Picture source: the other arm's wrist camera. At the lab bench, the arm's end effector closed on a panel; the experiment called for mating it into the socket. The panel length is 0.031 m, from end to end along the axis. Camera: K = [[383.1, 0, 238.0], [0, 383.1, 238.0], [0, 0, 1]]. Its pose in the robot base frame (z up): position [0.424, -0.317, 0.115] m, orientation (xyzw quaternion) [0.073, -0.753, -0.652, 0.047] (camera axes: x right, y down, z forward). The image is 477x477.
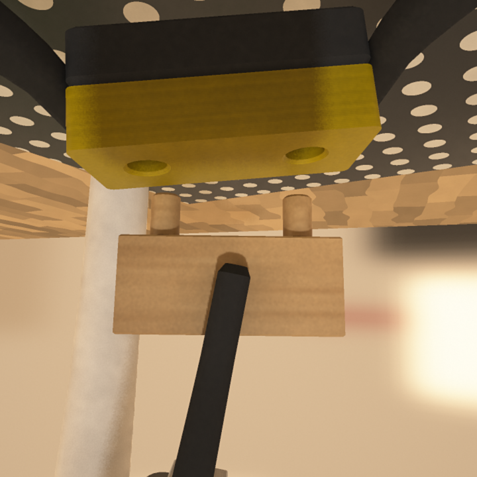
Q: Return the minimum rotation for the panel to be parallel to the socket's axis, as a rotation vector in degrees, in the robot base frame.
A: [1, -5, 0]
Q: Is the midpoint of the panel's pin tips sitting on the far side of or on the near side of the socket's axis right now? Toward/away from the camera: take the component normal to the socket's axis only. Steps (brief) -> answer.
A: Leading end at (231, 196), socket at (226, 162)
Gap along the axis ≈ 2.3 mm
Pushed straight in, it lands at (230, 187)
Its miss has a component of 24.6 px to the far side
Scale that way ≈ 1.51 px/mm
Offset = 24.6 / 1.51 = 16.3 mm
Answer: Far side
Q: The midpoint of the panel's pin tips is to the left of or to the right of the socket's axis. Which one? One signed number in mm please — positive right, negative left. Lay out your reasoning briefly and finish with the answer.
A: Leading end at (231, 196), socket at (226, 162)
Gap along the axis ≈ 2.3 mm
Pushed straight in, it lands at (230, 187)
Its miss has a component of 2.1 px right
Scale that way ≈ 4.66 px/mm
Offset = 2.1 / 4.66 = 0.5 mm
Answer: 0.5
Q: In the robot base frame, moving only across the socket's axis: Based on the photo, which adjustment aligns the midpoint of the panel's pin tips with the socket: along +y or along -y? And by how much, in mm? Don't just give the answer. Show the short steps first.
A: Move right ≈ -0.5 mm, along [-0.98, -0.17, -0.11]
Move to the far side ≈ -16.3 mm, along [-0.17, 0.98, 0.02]
y: -0.5 × -0.17 + -16.3 × 0.98 = -15.9 mm
Answer: -y, 15.9 mm
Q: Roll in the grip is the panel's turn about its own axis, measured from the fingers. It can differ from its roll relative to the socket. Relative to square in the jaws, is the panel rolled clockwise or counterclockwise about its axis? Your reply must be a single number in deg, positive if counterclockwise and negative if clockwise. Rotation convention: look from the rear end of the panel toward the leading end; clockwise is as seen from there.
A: 0
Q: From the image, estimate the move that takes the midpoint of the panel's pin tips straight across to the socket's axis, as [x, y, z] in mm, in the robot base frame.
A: [3.3, -16.0, -0.2]
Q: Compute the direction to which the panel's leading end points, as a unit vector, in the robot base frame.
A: [0.01, 0.01, -1.00]
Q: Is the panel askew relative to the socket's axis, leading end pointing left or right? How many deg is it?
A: Right, 6 deg
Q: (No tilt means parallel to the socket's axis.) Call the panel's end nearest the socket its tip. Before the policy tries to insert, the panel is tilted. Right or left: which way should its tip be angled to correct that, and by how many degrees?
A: Left, 6 degrees
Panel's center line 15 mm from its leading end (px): (230, 260)
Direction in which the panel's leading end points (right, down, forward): [0.01, -0.99, 0.16]
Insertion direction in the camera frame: [-0.08, -0.98, 0.16]
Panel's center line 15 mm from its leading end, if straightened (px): (237, 259)
